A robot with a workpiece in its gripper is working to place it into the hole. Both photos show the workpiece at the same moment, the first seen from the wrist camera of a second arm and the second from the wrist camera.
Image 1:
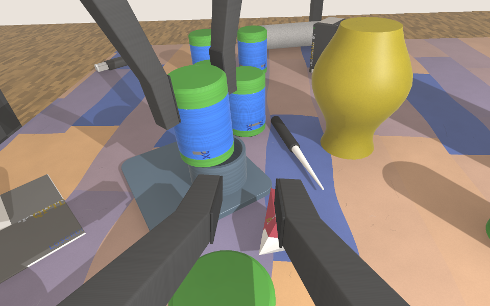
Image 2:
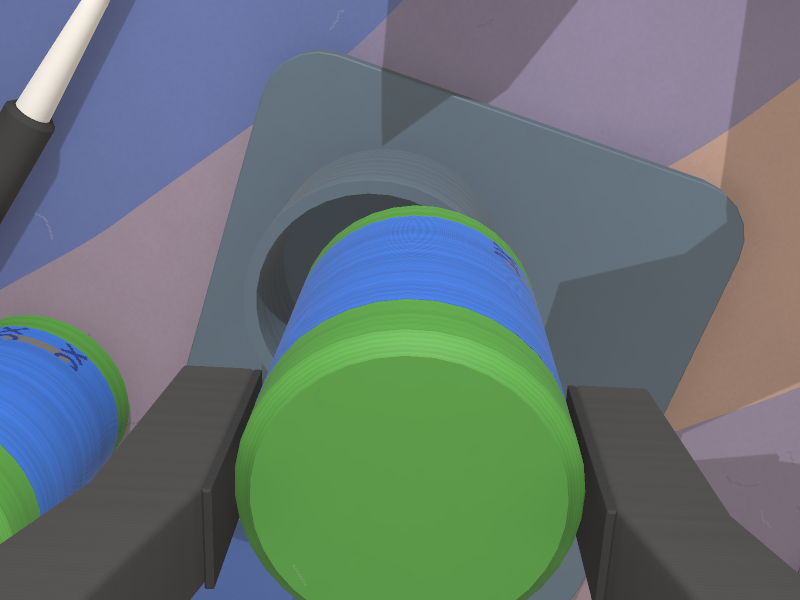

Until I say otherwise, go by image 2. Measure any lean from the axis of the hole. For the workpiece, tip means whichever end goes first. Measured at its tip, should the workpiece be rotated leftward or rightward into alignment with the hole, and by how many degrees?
Rightward, 2°

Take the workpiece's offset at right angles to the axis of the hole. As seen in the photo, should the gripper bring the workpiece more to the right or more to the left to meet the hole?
It should bring it more to the left.

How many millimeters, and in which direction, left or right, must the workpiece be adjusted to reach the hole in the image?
7.3 mm, left

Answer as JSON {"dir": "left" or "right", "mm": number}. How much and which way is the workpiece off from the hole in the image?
{"dir": "right", "mm": 7.3}
